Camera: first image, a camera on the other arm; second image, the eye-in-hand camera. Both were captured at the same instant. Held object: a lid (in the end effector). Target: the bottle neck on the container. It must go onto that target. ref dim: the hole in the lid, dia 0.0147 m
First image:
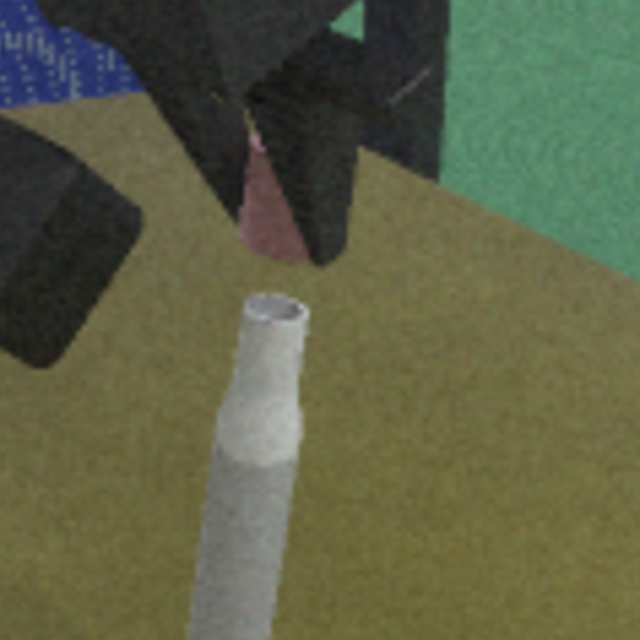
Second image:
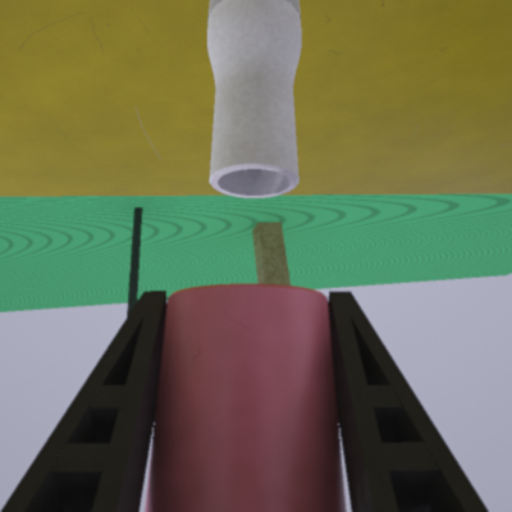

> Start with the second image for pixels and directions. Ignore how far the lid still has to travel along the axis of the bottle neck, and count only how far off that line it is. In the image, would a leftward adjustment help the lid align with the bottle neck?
No
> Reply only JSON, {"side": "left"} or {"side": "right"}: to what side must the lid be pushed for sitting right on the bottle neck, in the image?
{"side": "right"}
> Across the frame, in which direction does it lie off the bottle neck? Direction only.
left
